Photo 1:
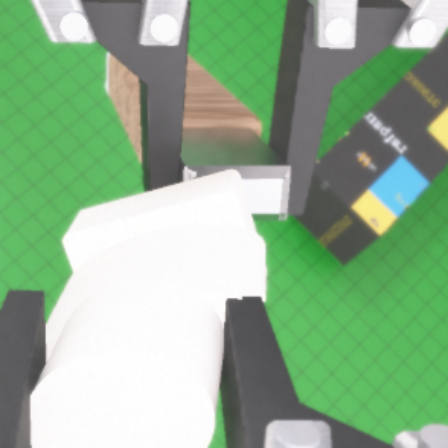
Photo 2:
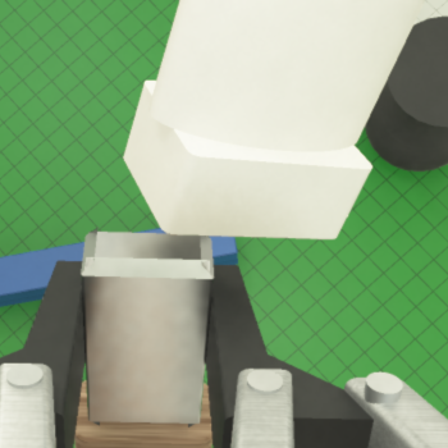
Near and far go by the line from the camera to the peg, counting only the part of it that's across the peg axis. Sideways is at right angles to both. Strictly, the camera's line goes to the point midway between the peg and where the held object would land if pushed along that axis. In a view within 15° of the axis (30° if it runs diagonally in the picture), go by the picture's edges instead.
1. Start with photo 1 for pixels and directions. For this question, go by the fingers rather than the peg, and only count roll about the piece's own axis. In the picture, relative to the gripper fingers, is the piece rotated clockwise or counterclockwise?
It's rotated counterclockwise.

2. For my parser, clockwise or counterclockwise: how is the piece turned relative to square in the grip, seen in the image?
counterclockwise

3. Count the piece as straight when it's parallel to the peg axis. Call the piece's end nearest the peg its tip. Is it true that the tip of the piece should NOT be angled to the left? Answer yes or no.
no

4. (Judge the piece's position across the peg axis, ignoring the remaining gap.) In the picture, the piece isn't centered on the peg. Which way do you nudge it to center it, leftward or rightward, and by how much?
Rightward, 15 mm

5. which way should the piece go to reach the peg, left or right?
right

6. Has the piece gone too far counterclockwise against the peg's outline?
Yes

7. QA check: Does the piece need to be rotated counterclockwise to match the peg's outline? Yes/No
No
